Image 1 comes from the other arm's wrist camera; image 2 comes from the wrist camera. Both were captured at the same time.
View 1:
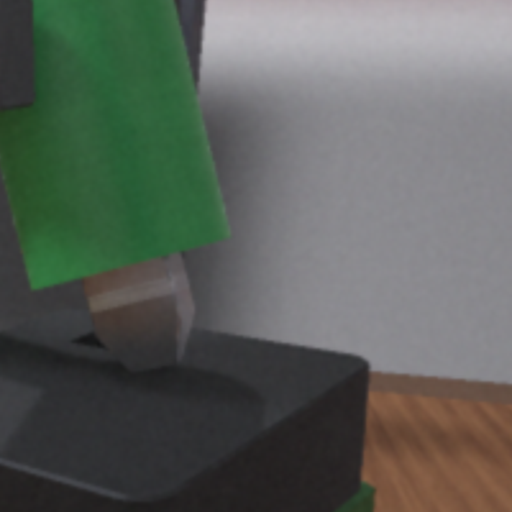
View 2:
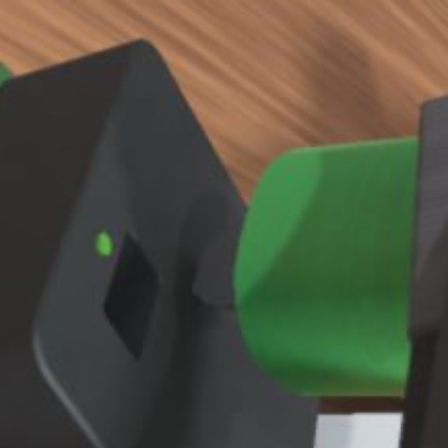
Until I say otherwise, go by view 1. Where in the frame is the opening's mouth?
(118, 341)
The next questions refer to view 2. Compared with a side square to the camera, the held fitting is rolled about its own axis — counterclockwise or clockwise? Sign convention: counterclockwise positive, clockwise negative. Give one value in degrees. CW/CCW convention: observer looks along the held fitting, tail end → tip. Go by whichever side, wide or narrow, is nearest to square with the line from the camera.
-28
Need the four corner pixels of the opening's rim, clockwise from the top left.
(129, 227), (162, 280), (139, 365), (102, 310)
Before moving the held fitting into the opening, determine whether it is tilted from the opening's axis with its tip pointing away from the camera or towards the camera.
away
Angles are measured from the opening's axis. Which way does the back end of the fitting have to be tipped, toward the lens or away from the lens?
Away from the lens
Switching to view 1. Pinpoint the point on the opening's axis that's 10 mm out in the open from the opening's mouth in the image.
(118, 269)
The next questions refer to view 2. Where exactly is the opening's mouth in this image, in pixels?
(134, 294)
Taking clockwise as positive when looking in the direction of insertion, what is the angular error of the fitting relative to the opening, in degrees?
-17°
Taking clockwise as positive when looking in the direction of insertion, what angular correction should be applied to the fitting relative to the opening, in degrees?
17°
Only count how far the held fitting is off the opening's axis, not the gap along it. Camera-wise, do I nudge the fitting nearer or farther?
nearer
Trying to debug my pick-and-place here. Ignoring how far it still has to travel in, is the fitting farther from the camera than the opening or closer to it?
Farther
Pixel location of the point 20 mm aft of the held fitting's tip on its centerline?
(367, 268)
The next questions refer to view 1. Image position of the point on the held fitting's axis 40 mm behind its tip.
(74, 41)
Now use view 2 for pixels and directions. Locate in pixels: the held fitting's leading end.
(207, 276)
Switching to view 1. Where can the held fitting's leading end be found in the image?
(156, 366)
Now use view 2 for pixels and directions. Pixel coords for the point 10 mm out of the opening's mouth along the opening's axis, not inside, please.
(230, 269)
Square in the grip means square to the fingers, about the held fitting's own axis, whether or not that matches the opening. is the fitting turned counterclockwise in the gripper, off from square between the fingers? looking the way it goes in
yes
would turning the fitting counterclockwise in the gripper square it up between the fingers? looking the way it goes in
no
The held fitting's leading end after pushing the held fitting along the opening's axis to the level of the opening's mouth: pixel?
(197, 278)
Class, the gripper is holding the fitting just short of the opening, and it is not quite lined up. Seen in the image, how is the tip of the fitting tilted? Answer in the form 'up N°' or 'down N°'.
up 9°
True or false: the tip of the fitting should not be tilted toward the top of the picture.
True
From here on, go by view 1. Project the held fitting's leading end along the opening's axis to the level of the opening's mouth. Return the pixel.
(156, 375)
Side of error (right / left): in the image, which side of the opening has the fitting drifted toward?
Right
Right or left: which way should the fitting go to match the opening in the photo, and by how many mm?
Left, 5 mm
